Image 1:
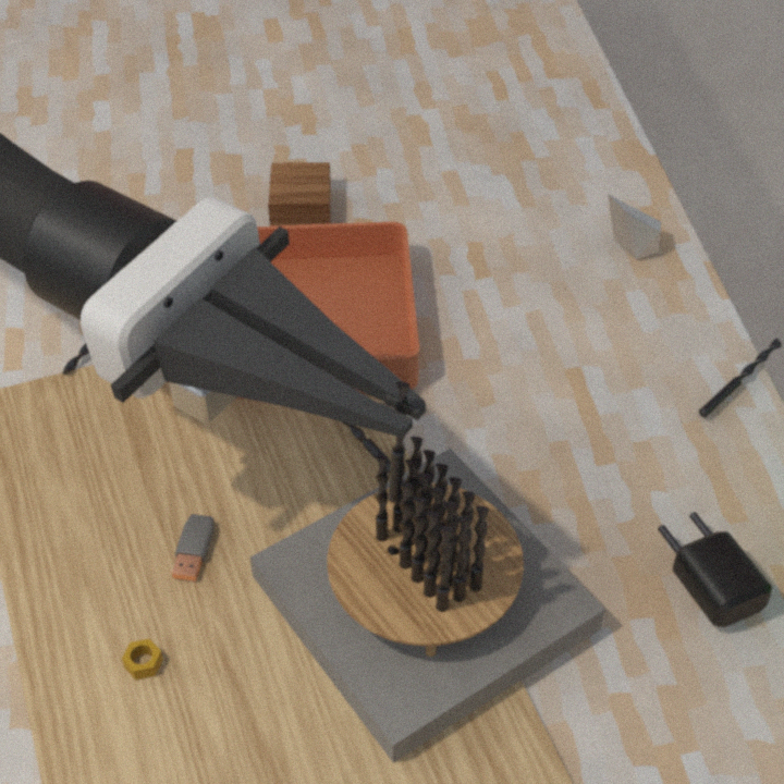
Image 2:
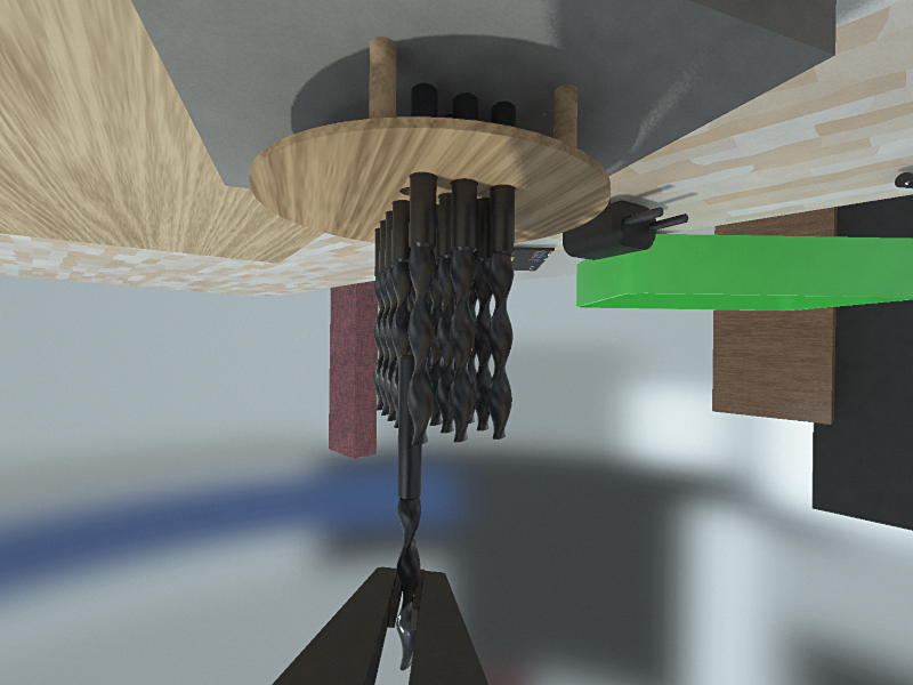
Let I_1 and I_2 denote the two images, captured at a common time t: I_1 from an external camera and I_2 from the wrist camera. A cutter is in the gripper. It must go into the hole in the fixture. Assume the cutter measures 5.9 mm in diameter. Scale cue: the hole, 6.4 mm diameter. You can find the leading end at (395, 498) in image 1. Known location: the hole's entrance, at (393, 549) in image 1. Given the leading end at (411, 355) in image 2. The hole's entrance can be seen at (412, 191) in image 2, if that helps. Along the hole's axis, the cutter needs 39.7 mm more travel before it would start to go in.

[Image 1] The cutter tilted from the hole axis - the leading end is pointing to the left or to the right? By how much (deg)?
2 degrees left
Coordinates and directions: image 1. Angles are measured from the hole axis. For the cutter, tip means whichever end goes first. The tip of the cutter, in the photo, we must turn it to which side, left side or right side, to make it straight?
right
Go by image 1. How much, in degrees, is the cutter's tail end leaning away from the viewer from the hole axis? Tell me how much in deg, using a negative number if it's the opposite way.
-2
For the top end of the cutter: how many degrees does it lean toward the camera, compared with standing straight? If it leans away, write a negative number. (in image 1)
+2°
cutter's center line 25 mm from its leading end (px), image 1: (397, 464)
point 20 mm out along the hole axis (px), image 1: (393, 524)
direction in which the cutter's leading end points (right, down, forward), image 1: [-0.04, 0.66, 0.75]
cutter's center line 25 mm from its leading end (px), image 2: (409, 456)
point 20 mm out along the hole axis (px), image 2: (411, 274)
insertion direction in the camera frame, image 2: [0.01, -1.00, 0.00]
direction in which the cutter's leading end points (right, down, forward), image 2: [0.02, -1.00, -0.05]
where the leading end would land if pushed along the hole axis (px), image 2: (413, 192)
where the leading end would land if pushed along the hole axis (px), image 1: (395, 550)
